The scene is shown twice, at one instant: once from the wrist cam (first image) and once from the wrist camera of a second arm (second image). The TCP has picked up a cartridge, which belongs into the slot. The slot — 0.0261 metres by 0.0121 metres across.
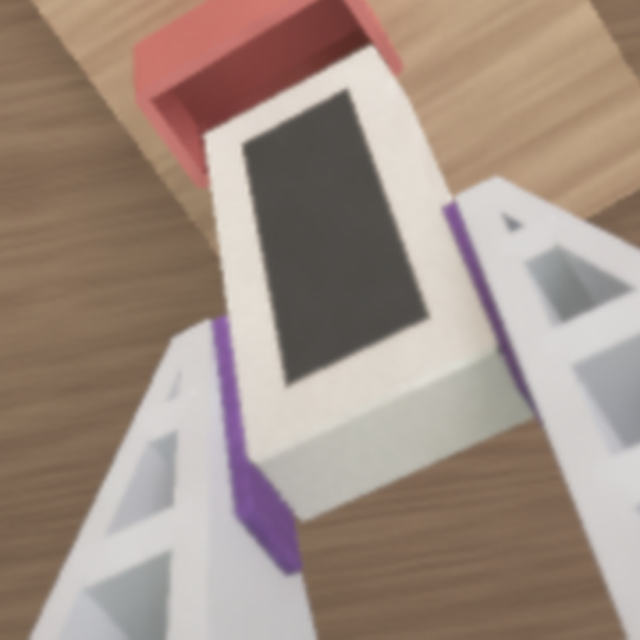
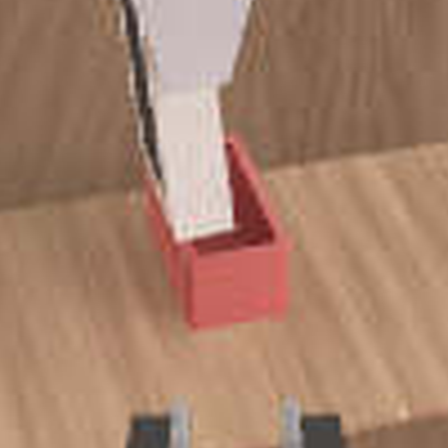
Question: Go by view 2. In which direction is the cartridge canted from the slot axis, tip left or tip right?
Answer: right

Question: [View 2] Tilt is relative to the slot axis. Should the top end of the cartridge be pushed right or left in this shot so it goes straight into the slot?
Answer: Right.

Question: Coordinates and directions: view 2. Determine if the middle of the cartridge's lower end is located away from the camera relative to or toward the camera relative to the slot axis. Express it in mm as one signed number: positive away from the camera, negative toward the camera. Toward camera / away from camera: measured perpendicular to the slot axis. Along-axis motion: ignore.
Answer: -2.8

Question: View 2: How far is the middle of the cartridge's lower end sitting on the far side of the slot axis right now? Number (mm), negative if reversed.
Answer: -2.8

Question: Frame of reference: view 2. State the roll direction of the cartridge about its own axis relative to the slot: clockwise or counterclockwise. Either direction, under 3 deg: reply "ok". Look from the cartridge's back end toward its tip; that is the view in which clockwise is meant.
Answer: ok

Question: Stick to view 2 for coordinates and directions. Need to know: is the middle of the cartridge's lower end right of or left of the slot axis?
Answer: left

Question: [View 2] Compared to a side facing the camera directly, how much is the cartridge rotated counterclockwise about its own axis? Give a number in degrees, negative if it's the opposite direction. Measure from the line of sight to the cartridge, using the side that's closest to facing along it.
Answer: 8

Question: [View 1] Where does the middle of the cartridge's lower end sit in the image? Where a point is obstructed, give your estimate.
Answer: (305, 115)

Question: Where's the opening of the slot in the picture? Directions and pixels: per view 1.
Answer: (268, 83)

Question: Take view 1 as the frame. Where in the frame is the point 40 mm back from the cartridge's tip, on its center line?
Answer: (388, 410)

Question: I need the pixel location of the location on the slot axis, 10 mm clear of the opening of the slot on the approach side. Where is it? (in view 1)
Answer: (281, 127)

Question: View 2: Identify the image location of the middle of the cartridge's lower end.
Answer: (187, 195)

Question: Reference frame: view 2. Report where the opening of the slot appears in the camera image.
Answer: (214, 196)

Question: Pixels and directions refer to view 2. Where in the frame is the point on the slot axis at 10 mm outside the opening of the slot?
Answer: (214, 141)

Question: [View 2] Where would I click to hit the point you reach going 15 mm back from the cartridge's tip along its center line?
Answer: (175, 108)

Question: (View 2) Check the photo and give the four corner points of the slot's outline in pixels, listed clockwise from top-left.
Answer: (155, 153), (231, 142), (278, 242), (196, 256)

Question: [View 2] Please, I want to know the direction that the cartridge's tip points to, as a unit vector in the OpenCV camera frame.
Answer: [0.10, 0.79, 0.61]

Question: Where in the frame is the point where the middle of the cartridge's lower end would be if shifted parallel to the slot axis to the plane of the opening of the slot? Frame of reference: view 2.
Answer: (188, 208)

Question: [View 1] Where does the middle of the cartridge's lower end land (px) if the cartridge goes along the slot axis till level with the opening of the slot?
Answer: (301, 104)

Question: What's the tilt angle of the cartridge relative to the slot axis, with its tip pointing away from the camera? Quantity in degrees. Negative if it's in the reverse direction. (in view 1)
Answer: -6

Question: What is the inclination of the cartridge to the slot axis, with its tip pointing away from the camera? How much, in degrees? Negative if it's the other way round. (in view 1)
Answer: -6
